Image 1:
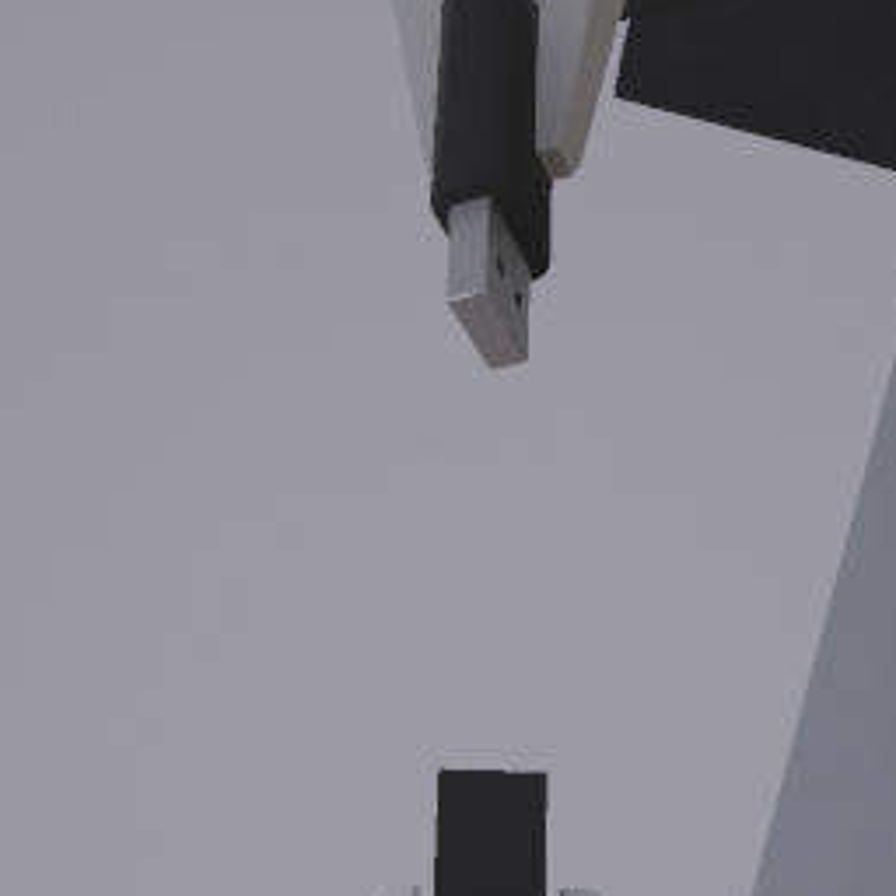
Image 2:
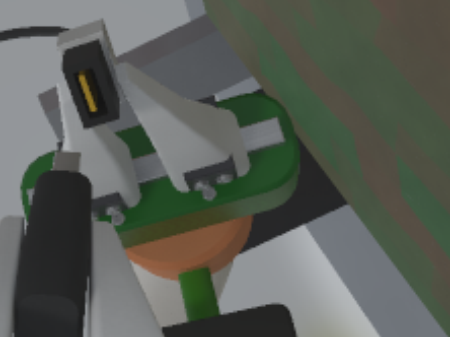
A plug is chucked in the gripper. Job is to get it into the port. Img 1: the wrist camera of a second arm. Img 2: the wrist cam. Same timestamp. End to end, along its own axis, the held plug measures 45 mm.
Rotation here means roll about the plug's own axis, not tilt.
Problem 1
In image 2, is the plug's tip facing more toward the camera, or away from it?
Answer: away
